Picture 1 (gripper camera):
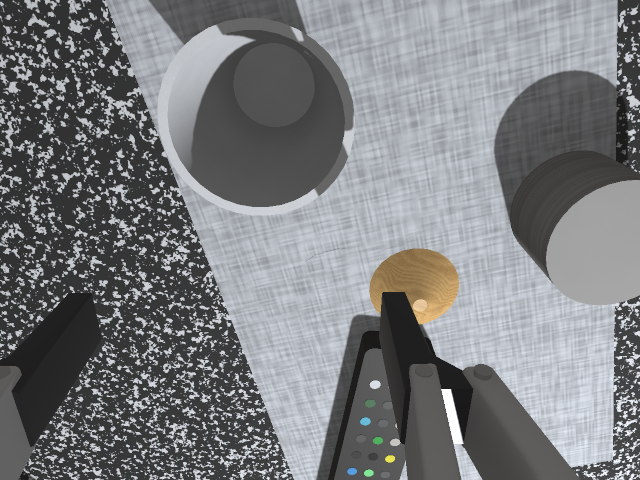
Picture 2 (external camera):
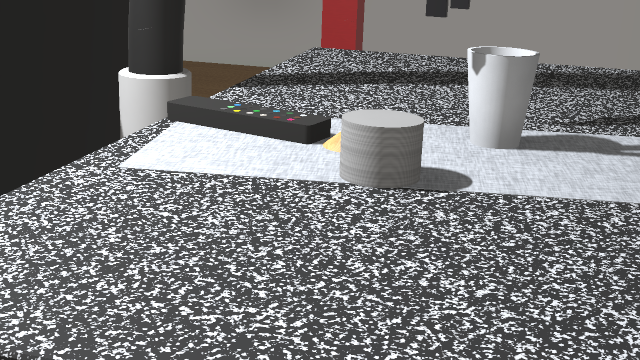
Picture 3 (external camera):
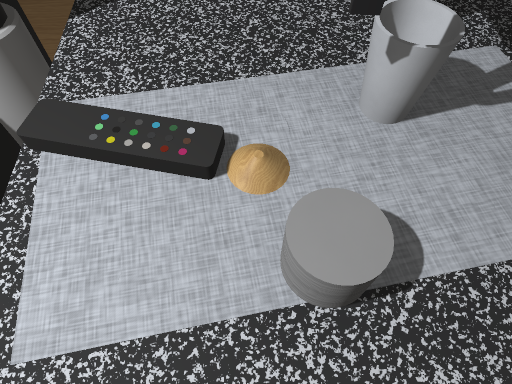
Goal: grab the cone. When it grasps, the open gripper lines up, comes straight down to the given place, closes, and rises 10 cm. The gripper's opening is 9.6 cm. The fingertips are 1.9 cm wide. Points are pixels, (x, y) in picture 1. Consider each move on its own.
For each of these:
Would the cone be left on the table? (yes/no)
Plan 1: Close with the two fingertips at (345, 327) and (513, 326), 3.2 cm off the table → yes
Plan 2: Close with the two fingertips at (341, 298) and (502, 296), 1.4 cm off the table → yes
